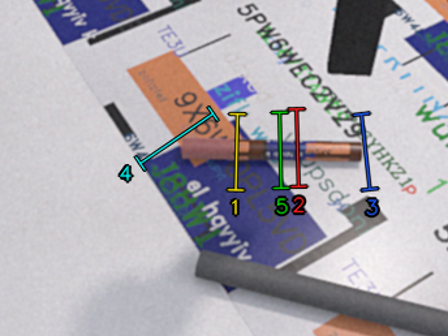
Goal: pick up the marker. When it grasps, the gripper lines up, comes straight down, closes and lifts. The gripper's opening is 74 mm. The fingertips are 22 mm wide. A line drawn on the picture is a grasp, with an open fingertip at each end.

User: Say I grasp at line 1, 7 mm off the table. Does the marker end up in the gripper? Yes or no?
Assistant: Yes
